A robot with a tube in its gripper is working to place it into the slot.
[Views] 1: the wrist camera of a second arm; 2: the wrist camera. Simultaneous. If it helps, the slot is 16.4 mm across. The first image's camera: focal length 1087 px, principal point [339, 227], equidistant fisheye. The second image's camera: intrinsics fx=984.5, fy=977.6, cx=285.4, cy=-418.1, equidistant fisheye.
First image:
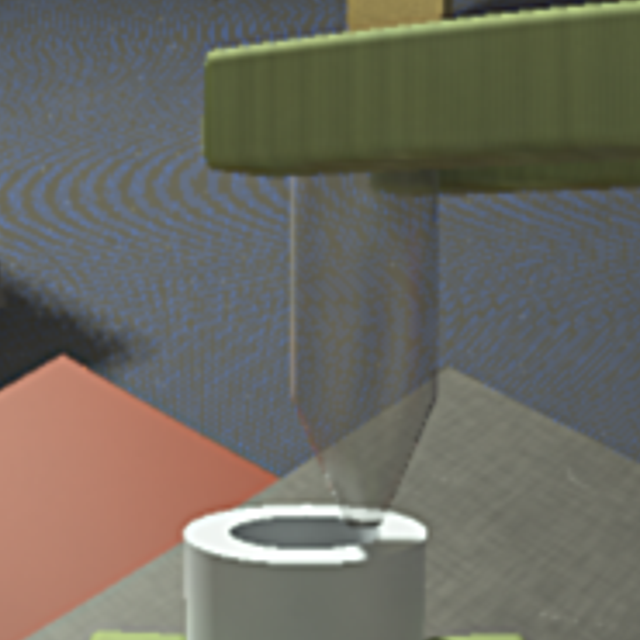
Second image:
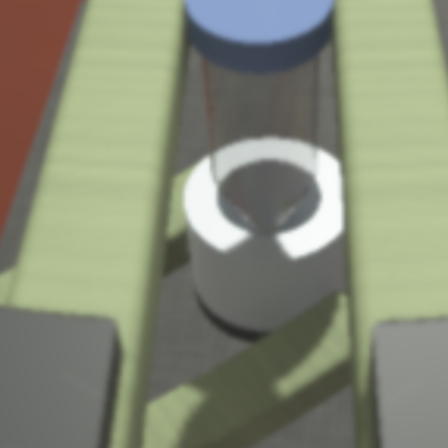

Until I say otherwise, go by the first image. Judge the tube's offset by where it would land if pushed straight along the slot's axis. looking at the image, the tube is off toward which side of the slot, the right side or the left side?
the right side

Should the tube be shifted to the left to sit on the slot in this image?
Yes

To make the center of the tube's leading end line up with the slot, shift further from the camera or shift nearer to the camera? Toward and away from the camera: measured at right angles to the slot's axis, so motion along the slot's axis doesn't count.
further

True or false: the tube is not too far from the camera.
True

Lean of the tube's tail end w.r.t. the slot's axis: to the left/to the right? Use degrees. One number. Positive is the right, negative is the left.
0
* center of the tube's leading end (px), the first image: [364, 524]
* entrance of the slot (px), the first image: [305, 531]
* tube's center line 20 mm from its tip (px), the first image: [364, 331]
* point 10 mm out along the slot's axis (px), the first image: [304, 440]
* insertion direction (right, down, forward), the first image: [0.00, 1.00, -0.04]
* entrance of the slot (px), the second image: [268, 196]
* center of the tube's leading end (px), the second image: [266, 224]
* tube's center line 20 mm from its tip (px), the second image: [263, 138]
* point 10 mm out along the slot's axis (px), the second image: [267, 155]
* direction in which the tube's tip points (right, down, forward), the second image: [0.01, 0.97, 0.25]
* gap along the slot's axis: 1.8 mm
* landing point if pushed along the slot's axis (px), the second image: [266, 231]
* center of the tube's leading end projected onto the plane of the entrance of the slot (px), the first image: [363, 540]

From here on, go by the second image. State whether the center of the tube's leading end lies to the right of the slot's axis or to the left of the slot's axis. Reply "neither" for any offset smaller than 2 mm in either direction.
neither
